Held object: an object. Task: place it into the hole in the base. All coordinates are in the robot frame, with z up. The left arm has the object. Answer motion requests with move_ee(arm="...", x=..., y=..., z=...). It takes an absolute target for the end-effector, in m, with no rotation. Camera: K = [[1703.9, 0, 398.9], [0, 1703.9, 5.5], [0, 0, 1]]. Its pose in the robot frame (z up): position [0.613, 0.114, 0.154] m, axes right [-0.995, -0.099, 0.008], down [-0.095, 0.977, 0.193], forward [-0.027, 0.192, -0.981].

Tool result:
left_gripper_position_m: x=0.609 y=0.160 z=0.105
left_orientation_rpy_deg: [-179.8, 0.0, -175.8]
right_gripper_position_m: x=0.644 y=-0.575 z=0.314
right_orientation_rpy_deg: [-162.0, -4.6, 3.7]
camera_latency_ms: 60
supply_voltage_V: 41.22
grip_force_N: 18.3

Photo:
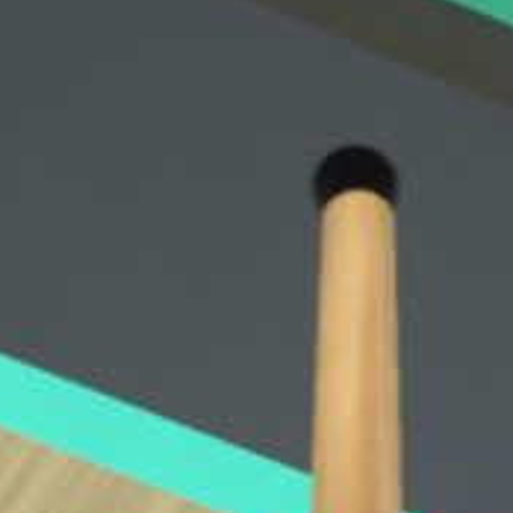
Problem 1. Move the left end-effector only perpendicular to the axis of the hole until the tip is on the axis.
move_ee(arm="left", x=0.609, y=0.164, z=0.105)
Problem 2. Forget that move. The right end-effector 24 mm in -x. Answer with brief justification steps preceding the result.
Now at x=0.644 y=-0.575 z=0.314
Move by x=-0.024 y=0.000 z=0.000
x: 0.644 - 0.024 = 0.620
y: -0.575 + 0.000 = -0.575
z: 0.314 + 0.000 = 0.314
So: move_ee(arm="right", x=0.620, y=-0.575, z=0.314)
